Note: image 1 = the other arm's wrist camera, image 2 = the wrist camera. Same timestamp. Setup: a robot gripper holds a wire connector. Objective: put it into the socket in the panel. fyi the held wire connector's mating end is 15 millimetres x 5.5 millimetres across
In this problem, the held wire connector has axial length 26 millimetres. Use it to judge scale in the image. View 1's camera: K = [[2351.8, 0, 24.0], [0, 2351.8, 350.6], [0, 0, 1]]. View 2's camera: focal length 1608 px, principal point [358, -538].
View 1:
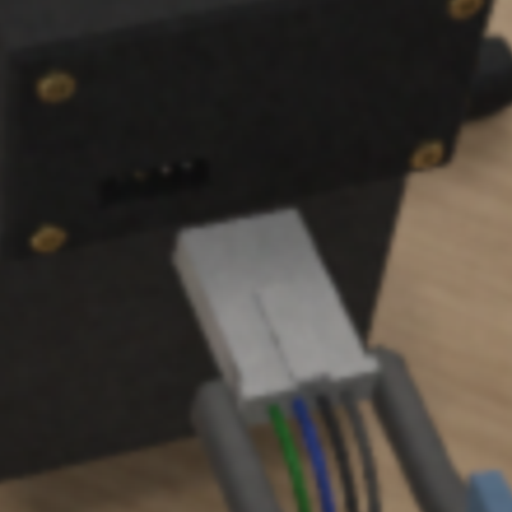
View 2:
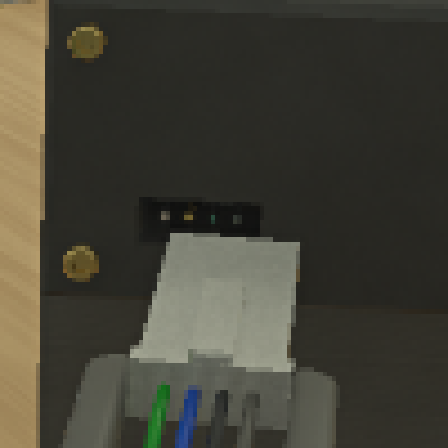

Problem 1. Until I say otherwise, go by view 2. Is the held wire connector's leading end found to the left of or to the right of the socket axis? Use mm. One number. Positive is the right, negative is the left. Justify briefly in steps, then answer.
Tip at [234, 259], socket at [198, 223]
Gap along the axis ≈ 11.7 mm
Pushed straight in, it lands at [243, 208]
Its miss has a component of 40.8 px to the right
Scale that way ≈ 8.05 px/mm
Offset = 40.8 / 8.05 = 5.1 mm
Answer: 5.1

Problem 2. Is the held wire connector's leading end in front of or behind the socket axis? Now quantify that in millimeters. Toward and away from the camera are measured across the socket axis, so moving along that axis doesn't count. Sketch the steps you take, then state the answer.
View 2: tip at [234, 259], socket at [198, 223]
View 1: tip at [233, 233], socket at [158, 182]
Let g be the gap along the axis, d the offset away from view 2's camera, and s the offset to the right in view 2
s ≈ 5.1 mm
In view 2 it looks 2.7 mm out along the axis: 0.47 g + 0.88 d - 0.02 s = 2.7
In view 1 it looks 9.3 mm out along the axis: 0.8 g + 0.52 d + 0.29 s = 9.3
Solving: g = 11.8 mm, d = -3.1 mm
Answer: in front, 3.1 mm

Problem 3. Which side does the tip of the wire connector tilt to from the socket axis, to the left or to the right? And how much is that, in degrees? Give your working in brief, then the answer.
Tip at [234, 259]
20 mm back along its center line: [214, 361]
If it were straight, that would be at [214, 361]
The difference has a component of 0.0 px to the left
At about 9.57 px/mm, that's 0.0 / 9.57 = 0.0 mm
Its rear end leans asin(0.0 / 20) = 0° that way
Answer: 0°

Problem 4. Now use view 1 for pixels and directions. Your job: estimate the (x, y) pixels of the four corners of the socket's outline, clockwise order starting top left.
[101, 179], [218, 154], [214, 184], [98, 210]

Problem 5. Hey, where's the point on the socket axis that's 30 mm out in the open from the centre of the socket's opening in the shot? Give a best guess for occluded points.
[240, 370]

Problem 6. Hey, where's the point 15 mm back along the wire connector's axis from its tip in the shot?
[277, 328]

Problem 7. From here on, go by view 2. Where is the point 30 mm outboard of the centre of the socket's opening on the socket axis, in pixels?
[163, 368]

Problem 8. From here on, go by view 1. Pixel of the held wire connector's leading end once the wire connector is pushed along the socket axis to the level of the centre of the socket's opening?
[201, 162]

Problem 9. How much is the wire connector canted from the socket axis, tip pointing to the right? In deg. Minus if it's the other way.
0

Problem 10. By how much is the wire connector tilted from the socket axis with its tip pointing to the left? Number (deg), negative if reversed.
0
